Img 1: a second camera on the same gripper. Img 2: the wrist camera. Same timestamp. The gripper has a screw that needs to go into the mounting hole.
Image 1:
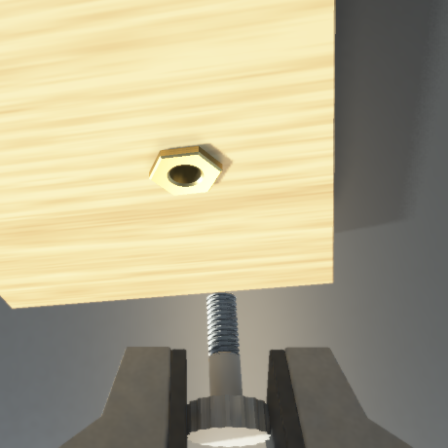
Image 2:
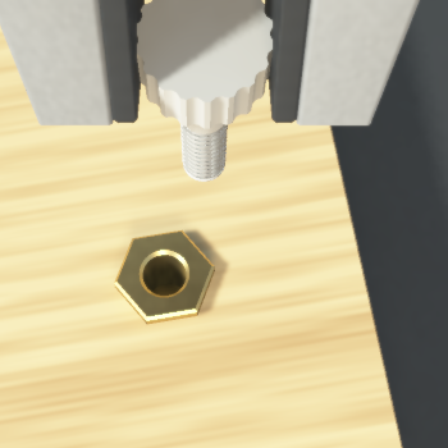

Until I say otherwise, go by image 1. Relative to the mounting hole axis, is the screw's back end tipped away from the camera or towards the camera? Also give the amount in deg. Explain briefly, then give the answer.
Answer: If it were straight, the screw would be seen about 65° from end-on
It's seen about 67° from end-on
Its back end leans 67 - 65 = 2° away from the camera, so its tip points towards the camera
Answer: Away, 2°
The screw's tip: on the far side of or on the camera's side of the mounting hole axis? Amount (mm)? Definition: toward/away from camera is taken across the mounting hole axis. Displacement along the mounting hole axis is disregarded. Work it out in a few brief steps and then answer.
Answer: Image 1: tip at (221, 297), mounting hole at (185, 175)
Image 2: tip at (204, 162), mounting hole at (164, 273)
Let g be the gap along the axis, d the offset away from image 1's camera, and s the offset to the right in image 1
s ≈ 6.0 mm
In image 1 it looks 19.9 mm out along the axis: 0.8 g + 0.6 d - 0.02 s = 19.9
In image 2 it looks 11.5 mm out along the axis: 0.4 g - 0.91 d - 0.1 s = 11.5
Solving: g = 26.3 mm, d = -1.7 mm
Answer: Camera's side, 1.7 mm
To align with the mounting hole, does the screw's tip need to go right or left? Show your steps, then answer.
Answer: Tip at (221, 297), mounting hole at (185, 175)
Gap along the axis ≈ 26.3 mm
Pushed straight in, it lands at (215, 170)
Its miss has a component of 29.8 px right
Scale that way ≈ 4.99 px/mm
Offset = 29.8 / 4.99 = 6.0 mm
Answer: Left
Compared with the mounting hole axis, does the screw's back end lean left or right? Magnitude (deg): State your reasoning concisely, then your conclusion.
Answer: Tip at (221, 297)
20 mm back along its center line: (228, 436)
If it were straight, that would be at (228, 435)
The difference has a component of 0.2 px right
At about 7.16 px/mm, that's 0.2 / 7.16 = 0.0 mm
Its back end leans asin(0.0 / 20) = 0° that way
Answer: 0°
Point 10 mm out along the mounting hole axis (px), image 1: (185, 218)
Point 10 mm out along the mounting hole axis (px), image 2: (160, 243)
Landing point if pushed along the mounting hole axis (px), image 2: (204, 262)
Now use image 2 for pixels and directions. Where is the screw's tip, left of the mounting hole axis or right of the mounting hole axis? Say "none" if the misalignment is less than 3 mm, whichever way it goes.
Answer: Right
